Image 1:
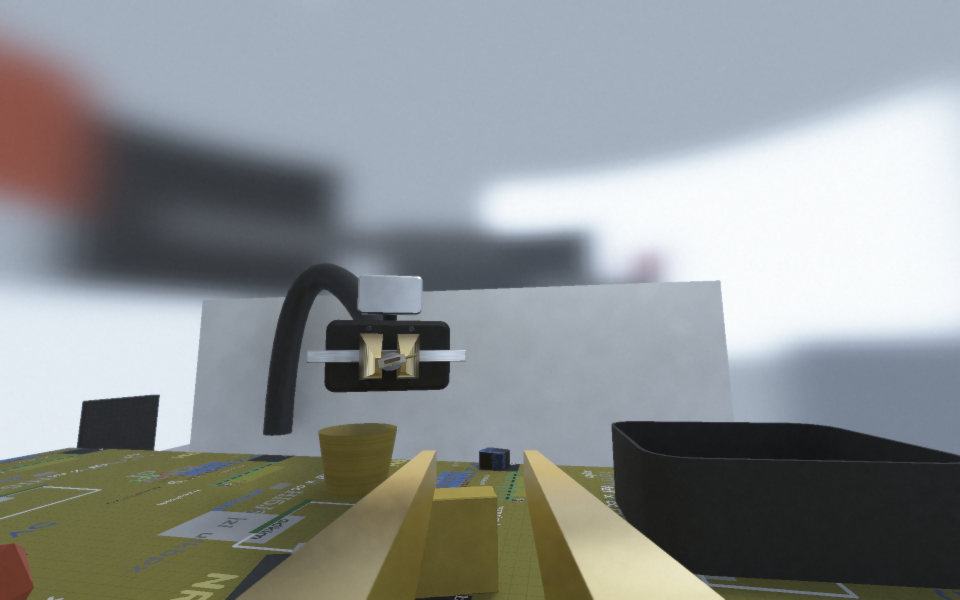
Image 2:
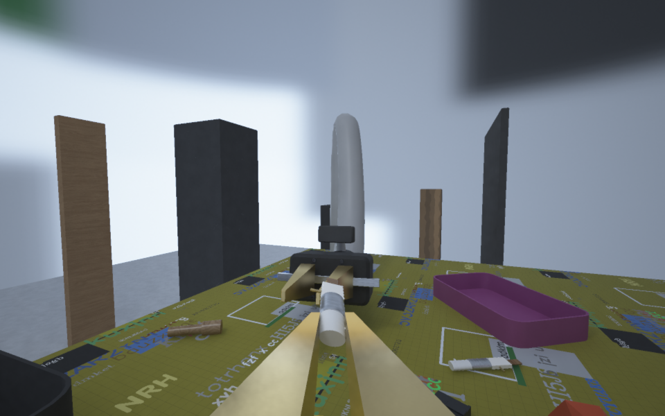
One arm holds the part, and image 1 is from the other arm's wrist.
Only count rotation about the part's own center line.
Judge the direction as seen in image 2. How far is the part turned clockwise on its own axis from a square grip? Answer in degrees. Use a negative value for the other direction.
13.7
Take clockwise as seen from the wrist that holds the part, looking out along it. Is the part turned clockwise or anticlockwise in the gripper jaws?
clockwise
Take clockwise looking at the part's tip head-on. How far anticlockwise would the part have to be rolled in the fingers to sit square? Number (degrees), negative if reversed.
-13.7
